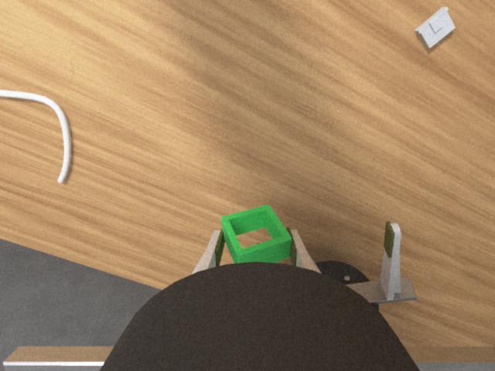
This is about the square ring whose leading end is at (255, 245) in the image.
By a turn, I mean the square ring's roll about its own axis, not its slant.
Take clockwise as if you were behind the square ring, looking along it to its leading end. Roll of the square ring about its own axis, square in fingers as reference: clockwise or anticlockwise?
Anticlockwise

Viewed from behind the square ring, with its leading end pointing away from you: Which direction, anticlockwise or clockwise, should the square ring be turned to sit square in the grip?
Clockwise
